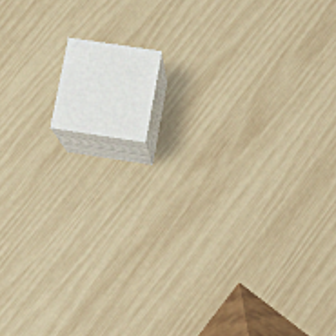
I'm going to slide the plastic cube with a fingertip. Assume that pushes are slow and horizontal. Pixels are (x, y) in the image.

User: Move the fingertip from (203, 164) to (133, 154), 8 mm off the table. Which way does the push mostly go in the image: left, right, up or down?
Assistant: left

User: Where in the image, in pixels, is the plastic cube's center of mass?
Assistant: (112, 103)

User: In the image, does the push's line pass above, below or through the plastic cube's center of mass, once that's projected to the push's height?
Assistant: Below it

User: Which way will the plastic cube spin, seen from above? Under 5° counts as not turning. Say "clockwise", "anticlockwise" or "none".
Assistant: clockwise
